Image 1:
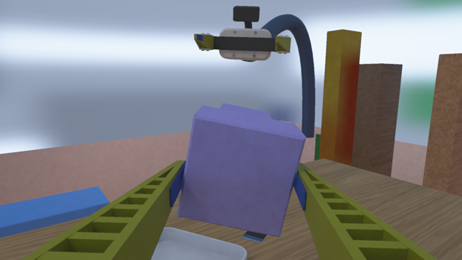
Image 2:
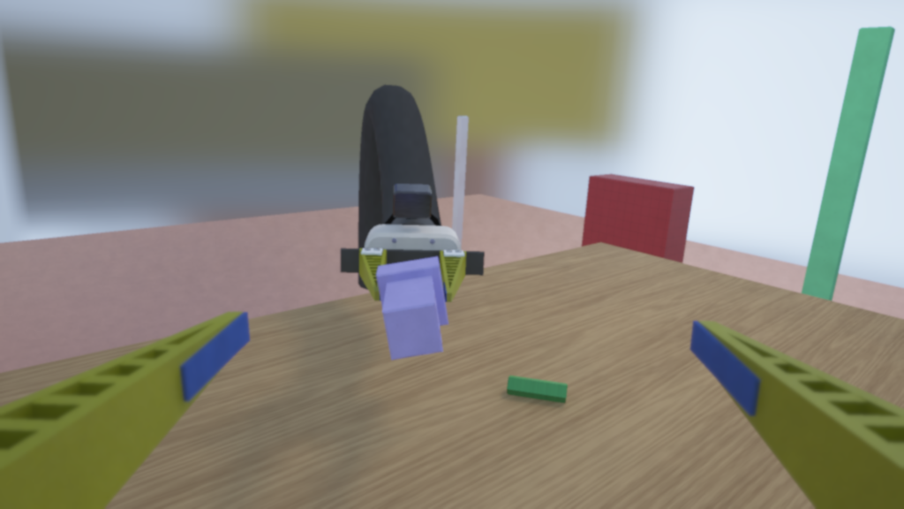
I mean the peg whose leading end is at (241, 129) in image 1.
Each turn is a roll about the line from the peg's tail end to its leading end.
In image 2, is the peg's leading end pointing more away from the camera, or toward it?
Toward
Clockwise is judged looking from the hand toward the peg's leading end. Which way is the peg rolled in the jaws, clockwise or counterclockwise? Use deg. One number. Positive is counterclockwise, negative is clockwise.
-10.8
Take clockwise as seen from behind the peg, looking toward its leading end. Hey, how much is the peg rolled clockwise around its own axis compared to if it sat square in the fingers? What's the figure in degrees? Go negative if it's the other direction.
10.8
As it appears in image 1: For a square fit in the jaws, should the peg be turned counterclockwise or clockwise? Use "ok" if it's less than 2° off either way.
Counterclockwise
